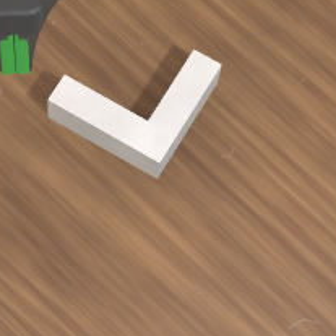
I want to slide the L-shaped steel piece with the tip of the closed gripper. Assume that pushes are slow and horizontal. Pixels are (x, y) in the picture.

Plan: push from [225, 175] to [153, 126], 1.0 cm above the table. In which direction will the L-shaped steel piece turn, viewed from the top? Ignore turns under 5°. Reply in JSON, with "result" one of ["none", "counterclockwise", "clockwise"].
{"result": "none"}
